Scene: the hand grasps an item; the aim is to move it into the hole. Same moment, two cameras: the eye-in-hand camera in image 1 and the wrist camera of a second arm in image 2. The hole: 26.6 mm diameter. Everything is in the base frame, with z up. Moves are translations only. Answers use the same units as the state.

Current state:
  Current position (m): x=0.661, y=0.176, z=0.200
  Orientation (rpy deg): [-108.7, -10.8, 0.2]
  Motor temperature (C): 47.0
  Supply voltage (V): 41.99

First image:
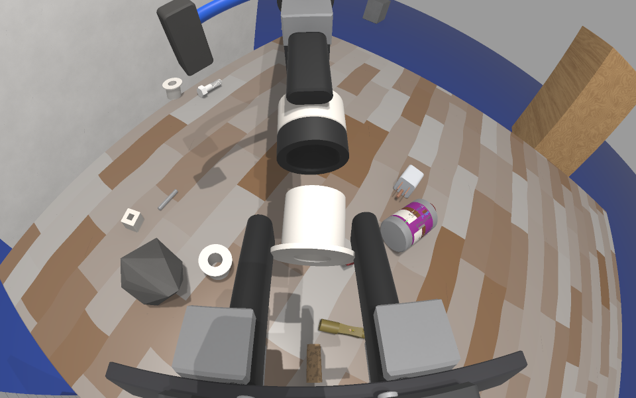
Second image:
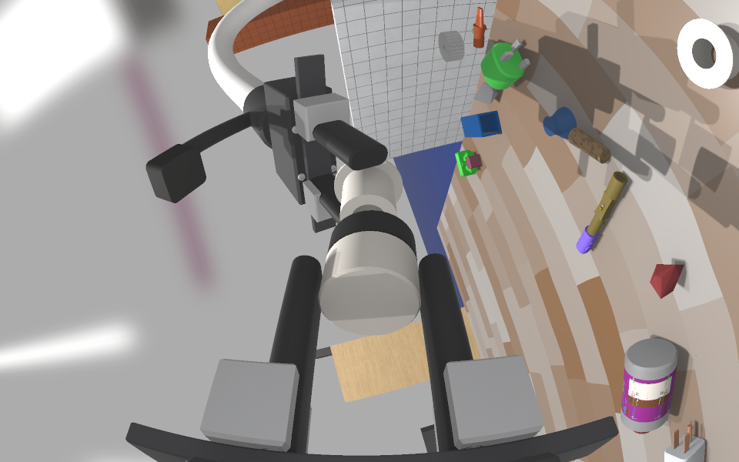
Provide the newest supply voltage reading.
41.99 V
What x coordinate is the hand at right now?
0.661 m
